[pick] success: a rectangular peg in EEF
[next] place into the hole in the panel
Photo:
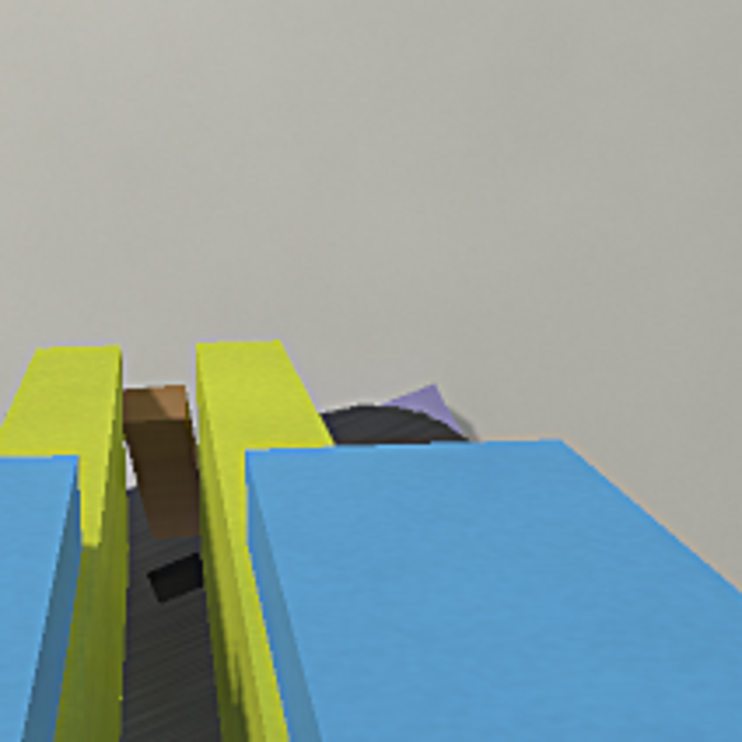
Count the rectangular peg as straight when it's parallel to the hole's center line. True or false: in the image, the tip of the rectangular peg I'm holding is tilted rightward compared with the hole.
True
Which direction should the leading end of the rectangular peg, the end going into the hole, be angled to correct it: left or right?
left
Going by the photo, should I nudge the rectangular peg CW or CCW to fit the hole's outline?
Nudge it 21° CCW.
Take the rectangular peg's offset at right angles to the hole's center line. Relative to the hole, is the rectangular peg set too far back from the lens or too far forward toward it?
Too far back from the lens, 4.2 mm.
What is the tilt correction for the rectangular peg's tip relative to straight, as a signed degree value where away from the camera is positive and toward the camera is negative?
+10°
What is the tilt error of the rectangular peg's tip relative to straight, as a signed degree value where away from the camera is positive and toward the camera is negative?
-10°
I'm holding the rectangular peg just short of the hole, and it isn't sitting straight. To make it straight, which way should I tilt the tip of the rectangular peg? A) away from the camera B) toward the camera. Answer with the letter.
A
